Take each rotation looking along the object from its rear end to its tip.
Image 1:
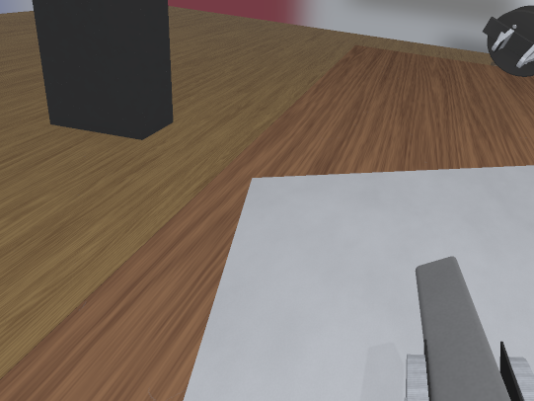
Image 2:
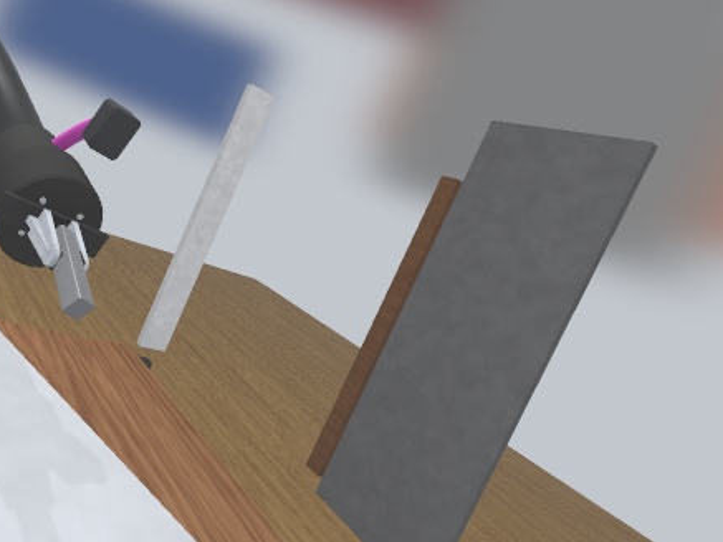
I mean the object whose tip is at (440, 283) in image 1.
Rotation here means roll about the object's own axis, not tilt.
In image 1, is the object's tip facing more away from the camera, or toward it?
Away
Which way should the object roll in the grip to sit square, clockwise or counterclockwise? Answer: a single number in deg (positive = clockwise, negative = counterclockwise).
16
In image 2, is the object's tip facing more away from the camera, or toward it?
Toward
